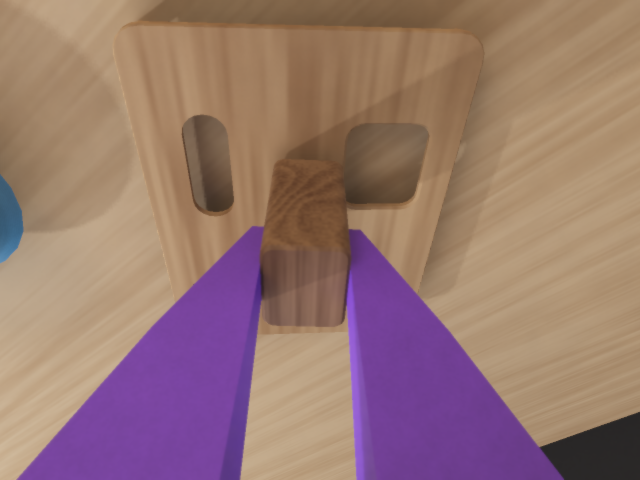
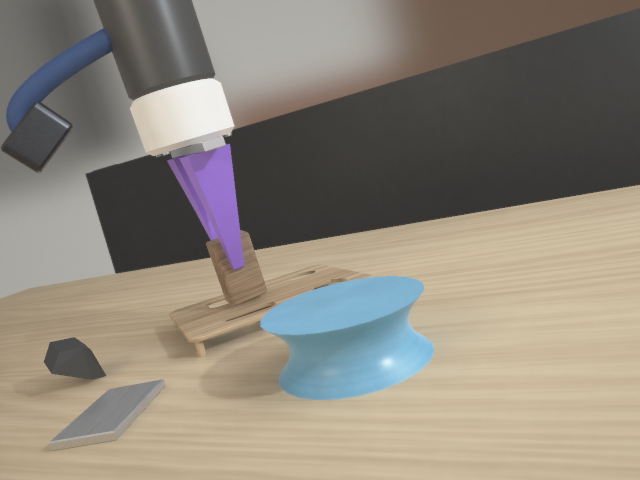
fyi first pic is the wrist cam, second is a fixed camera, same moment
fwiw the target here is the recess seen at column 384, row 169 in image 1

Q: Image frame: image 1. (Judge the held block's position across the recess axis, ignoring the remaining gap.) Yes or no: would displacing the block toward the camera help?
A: Yes
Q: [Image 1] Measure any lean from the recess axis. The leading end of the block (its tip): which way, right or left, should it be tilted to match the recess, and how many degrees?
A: Left, 2.9°
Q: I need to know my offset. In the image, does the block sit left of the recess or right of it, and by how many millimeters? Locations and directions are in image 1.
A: Left of it, 27 mm
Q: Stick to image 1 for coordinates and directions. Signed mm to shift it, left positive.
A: -27 mm
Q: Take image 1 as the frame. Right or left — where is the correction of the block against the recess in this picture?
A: Right
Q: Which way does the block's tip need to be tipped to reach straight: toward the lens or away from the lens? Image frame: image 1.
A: Toward the lens, by 5.5°.
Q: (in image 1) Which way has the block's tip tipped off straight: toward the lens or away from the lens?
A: Away from the lens, by 5.5°.
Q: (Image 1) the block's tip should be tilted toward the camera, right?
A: yes
